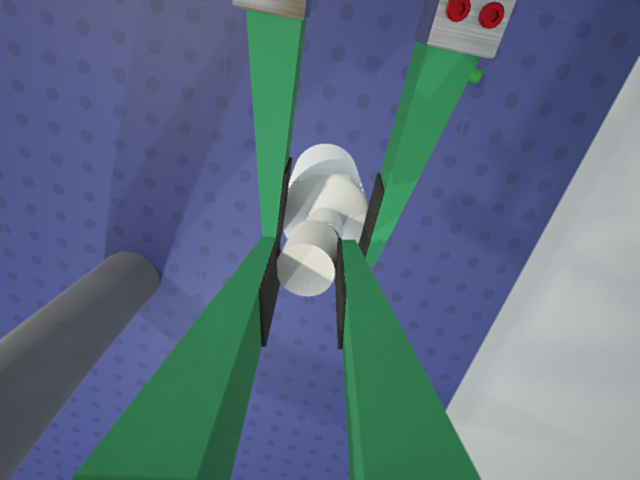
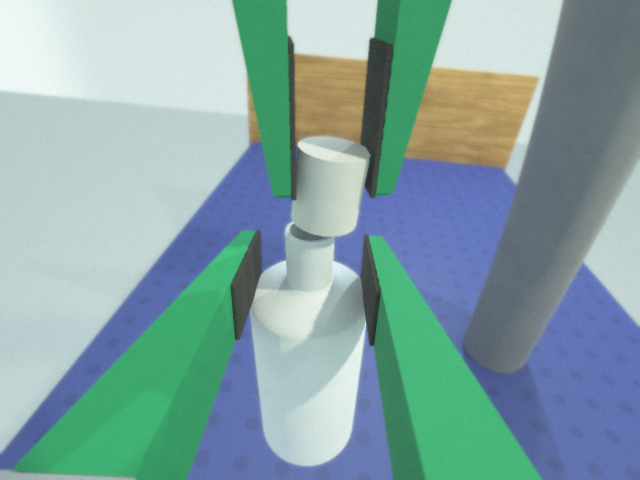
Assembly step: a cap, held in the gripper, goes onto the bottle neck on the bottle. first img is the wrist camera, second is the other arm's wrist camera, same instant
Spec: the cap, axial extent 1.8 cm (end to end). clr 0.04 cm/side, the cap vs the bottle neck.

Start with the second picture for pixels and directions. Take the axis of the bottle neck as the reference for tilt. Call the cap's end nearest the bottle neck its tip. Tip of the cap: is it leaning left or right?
Left.
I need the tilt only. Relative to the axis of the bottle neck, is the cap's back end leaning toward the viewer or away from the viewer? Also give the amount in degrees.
0°
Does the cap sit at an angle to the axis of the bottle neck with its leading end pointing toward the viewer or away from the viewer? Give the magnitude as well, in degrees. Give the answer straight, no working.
0°
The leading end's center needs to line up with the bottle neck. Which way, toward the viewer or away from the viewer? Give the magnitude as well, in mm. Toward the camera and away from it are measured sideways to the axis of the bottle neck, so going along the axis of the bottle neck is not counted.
0 mm
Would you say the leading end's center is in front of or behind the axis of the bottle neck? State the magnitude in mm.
0 mm
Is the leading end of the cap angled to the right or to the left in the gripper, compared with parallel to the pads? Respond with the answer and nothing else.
left
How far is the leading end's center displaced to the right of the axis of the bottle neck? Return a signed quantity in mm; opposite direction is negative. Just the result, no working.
3
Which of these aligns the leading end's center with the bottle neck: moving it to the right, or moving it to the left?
left
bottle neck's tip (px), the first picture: (324, 241)
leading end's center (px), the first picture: (313, 243)
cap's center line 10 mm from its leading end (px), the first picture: (309, 257)
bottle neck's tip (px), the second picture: (310, 229)
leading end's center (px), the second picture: (323, 219)
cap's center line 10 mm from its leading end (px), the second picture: (329, 181)
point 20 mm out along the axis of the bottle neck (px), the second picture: (310, 150)
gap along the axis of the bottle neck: 3 mm
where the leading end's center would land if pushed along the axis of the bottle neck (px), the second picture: (323, 230)
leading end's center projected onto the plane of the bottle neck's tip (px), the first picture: (314, 239)
